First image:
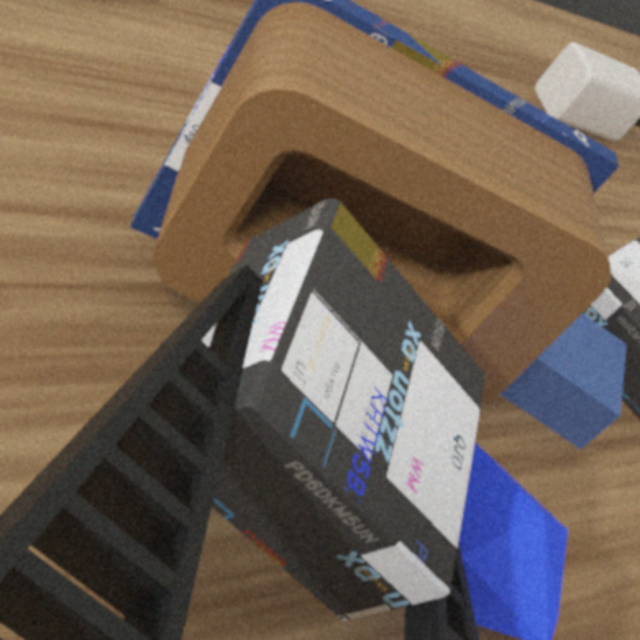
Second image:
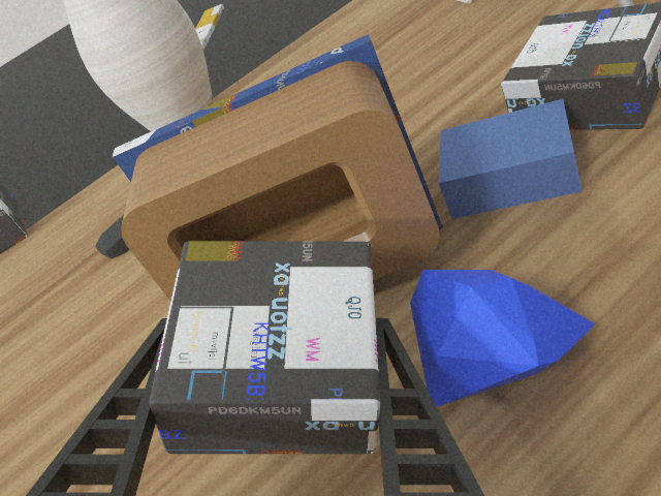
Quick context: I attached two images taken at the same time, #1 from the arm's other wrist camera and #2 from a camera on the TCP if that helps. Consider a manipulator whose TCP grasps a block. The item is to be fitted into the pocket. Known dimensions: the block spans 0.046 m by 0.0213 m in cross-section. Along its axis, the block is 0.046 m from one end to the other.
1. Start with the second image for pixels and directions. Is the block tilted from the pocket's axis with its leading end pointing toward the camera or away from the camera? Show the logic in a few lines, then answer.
If it were straight, the block would be seen about 39° from end-on
It's seen about 47° from end-on
Its back end leans 47 - 39 = 8° away from the camera, so its leading end points toward the camera
Answer: Toward

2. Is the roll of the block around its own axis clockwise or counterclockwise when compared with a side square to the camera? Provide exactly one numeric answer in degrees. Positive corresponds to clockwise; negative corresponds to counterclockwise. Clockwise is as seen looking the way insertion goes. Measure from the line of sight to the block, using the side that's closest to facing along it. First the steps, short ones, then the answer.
Across its leading end, its midline runs from (191, 269) to (366, 269)
Square to the camera, that would run from (190, 263) to (366, 275)
So it's rolled about 6° counterclockwise
Answer: -6

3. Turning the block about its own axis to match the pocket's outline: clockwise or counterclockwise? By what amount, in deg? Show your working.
Across its leading end, its midline runs from (191, 269) to (366, 269)
Matched to the pocket, that would run from (202, 291) to (361, 246)
So it's rolled about 22° clockwise
Answer: 22 degrees counterclockwise

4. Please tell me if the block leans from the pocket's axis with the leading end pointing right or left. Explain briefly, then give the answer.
Leading end at (279, 269)
30 mm back along its center line: (272, 366)
If it were straight, that would be at (287, 354)
The difference has a component of 16.4 px left
At about 4.51 px/mm, that's 16.4 / 4.51 = 3.6 mm
Its back end leans asin(3.6 / 30) = 7° that way, so its leading end points right
Answer: Right

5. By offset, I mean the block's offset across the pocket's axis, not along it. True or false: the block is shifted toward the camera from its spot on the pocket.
False

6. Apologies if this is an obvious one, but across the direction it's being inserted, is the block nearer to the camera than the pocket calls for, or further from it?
further
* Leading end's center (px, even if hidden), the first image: (368, 310)
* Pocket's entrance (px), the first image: (375, 257)
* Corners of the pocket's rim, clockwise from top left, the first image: (289, 155), (519, 269), (449, 344), (229, 246)
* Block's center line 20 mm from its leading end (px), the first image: (343, 392)
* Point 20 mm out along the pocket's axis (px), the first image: (373, 333)
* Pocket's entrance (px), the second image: (273, 235)
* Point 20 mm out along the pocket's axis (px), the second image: (277, 282)
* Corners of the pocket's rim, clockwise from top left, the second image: (170, 237), (340, 165), (372, 233), (214, 297)
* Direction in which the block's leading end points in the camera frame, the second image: [0.00, -0.71, 0.71]
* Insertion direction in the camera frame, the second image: [-0.12, -0.60, 0.79]
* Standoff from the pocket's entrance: 12.7 mm
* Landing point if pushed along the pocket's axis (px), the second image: (276, 240)
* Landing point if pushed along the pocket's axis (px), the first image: (370, 264)
